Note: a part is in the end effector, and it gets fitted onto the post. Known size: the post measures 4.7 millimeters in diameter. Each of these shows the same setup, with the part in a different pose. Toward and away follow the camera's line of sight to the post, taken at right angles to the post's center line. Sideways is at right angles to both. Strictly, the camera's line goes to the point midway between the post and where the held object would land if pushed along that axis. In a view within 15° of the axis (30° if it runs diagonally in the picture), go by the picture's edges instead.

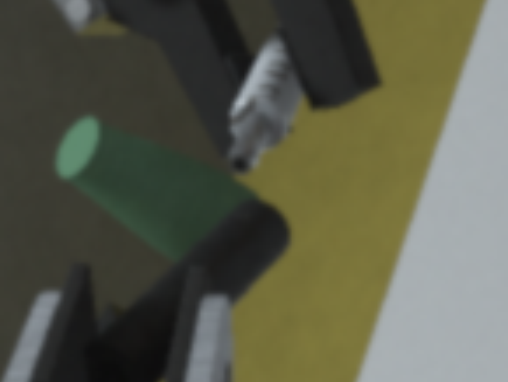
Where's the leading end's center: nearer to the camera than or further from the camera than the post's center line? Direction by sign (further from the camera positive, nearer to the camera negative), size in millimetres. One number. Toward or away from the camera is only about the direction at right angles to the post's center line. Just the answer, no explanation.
4
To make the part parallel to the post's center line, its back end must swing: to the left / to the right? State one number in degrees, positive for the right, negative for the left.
15
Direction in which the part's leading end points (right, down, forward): [0.41, -0.55, 0.73]

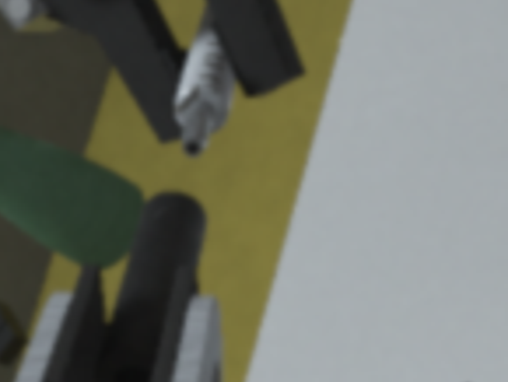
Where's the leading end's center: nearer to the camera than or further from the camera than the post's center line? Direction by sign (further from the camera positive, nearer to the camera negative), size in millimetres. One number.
0
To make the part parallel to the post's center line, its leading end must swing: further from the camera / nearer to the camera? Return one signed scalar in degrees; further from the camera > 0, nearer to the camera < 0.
0
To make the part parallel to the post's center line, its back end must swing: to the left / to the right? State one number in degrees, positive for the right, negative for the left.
0
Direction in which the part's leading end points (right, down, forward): [0.02, -0.60, 0.80]

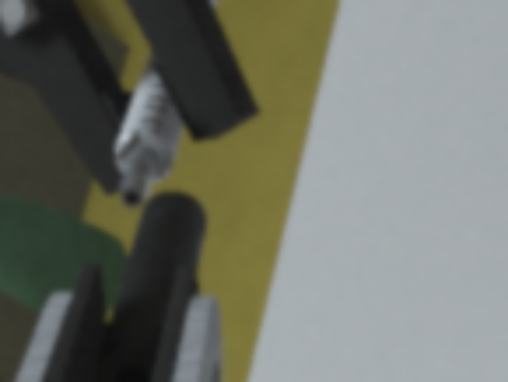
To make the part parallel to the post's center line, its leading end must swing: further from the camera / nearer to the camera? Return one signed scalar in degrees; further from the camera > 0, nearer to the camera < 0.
2
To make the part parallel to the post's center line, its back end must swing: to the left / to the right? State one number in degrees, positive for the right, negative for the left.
0
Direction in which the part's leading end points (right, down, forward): [0.02, -0.60, 0.80]

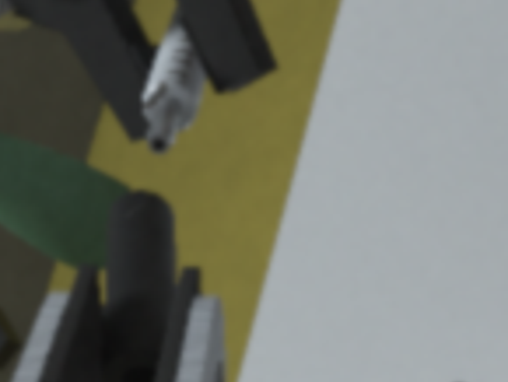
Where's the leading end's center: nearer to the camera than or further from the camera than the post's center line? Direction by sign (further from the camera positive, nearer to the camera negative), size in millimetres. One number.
2
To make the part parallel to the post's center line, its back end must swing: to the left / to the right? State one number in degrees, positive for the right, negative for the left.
-8
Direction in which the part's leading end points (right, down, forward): [-0.13, -0.60, 0.79]
